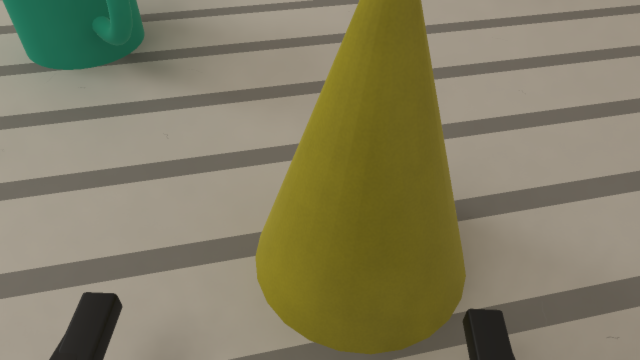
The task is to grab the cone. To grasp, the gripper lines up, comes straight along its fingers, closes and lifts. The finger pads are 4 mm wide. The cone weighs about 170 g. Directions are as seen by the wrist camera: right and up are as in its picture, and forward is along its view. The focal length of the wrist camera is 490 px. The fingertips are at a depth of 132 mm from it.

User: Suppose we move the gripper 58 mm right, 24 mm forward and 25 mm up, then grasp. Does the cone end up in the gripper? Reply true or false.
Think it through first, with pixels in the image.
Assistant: Open fingertips: (331, 204) and (623, 216)
Their height above the table: 31 mm
Way in: a finger hits the cone at (326, 267).
Answer: false
